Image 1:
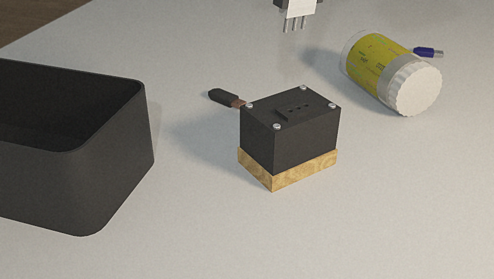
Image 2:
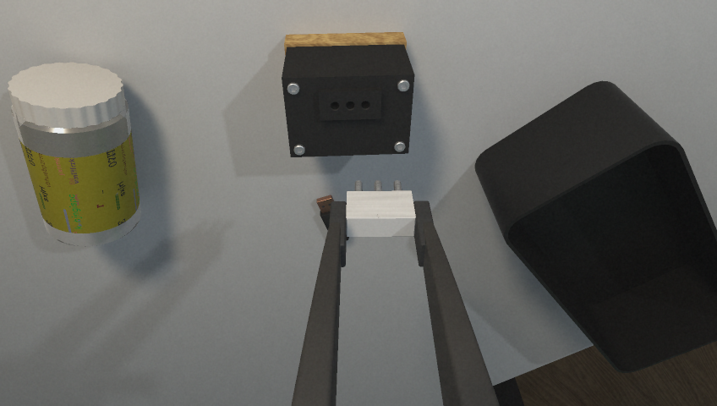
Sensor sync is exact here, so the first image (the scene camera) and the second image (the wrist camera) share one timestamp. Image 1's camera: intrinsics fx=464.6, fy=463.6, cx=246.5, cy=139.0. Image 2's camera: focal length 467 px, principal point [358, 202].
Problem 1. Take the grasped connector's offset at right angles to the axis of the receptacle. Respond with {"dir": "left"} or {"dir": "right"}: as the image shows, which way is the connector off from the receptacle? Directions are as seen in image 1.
{"dir": "left"}

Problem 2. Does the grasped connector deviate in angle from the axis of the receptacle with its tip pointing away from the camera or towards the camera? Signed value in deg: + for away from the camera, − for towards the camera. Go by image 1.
1

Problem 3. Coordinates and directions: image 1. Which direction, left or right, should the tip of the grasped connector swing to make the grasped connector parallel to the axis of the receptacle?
right

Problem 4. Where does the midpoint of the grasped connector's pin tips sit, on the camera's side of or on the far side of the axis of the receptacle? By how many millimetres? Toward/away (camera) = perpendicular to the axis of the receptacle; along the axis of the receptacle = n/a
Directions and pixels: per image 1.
5.0 mm to the camera's side

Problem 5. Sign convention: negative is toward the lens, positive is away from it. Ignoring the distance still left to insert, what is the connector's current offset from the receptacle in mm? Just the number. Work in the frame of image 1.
-5.0

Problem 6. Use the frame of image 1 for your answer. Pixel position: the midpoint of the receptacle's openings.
[297, 107]

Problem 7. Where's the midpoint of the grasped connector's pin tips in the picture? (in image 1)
[293, 30]

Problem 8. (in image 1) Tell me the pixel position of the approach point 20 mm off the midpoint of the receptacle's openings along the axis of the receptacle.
[299, 85]

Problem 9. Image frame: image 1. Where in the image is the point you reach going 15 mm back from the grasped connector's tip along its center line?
[297, 9]

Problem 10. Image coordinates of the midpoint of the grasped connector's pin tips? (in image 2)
[377, 183]

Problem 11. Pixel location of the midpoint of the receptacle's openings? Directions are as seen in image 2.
[350, 105]

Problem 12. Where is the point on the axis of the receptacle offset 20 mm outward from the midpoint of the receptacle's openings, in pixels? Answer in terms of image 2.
[351, 125]

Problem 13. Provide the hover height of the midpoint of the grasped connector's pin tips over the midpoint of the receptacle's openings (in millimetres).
66.4

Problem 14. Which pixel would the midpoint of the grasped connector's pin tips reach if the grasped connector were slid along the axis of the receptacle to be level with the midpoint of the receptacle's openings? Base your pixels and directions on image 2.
[366, 106]

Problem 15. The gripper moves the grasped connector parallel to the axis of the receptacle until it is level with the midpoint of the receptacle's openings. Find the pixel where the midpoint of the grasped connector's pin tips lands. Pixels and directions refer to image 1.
[288, 110]

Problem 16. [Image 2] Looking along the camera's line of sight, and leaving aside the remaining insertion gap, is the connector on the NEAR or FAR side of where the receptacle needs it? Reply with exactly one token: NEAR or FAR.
FAR

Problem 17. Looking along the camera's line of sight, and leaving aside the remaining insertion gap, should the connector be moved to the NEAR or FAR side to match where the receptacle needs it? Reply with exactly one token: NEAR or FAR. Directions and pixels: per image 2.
NEAR
